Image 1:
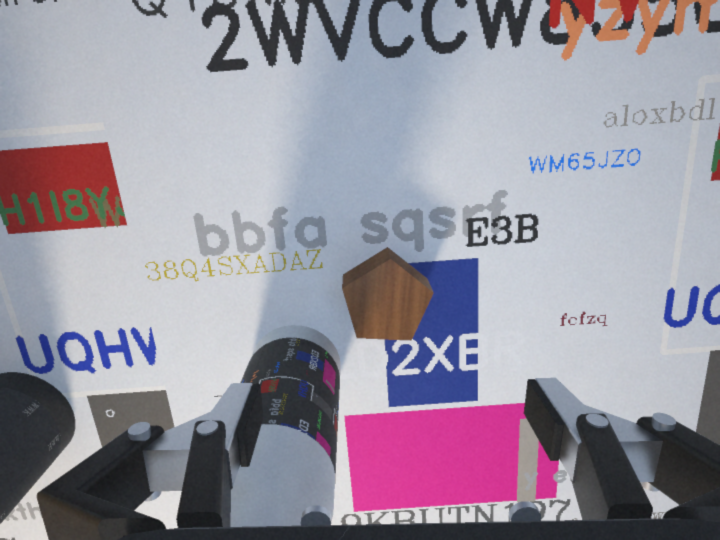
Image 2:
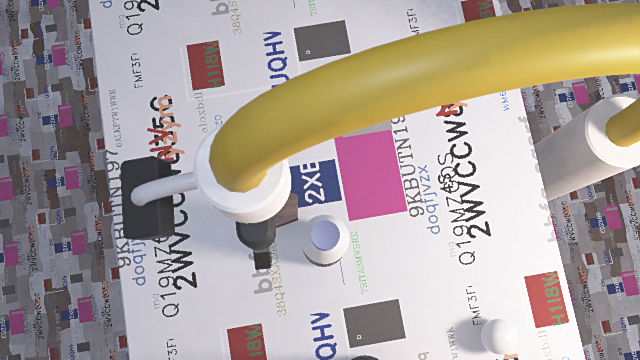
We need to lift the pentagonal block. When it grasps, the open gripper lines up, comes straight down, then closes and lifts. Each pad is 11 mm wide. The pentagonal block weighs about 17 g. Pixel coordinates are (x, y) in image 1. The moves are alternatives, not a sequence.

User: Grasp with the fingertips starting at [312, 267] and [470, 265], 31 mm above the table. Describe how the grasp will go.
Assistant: The fingers miss it, and close on air.

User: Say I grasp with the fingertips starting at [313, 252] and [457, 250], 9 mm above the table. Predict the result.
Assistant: It slips out as the fingers close.
